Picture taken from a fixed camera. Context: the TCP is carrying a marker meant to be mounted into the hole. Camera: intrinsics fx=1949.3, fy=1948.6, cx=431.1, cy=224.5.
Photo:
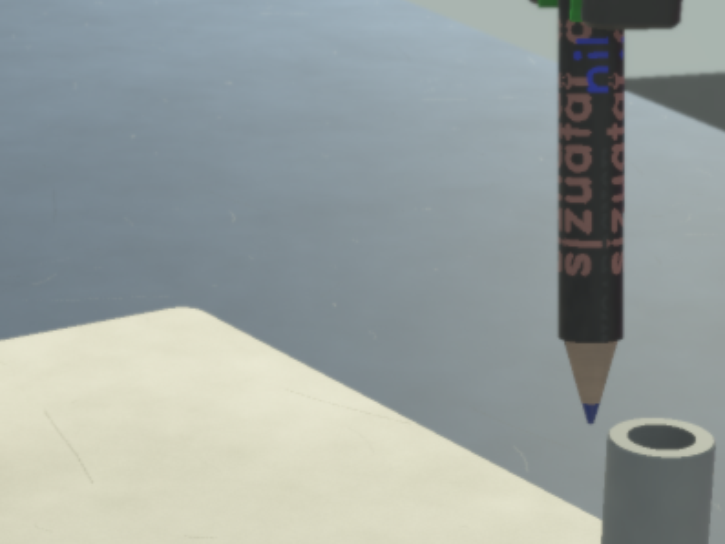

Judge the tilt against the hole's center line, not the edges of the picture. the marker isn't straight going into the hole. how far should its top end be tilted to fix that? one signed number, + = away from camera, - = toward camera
-8°

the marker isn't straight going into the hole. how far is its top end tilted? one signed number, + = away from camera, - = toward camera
+8°

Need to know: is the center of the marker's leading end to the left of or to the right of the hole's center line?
left

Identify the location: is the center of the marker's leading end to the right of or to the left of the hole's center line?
left

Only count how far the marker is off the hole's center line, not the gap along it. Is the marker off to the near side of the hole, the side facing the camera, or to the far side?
near

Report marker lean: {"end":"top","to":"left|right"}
{"end":"top","to":"left"}

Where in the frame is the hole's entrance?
[661, 437]

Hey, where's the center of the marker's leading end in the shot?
[590, 423]

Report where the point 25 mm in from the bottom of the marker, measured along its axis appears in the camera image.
[590, 283]

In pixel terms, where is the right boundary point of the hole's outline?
[696, 439]

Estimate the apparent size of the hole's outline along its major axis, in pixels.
69

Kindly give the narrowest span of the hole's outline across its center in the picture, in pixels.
25

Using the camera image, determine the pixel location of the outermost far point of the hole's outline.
[661, 424]

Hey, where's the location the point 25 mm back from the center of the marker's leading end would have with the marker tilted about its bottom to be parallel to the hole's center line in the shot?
[598, 287]

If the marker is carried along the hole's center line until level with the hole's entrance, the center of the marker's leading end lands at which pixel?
[589, 437]
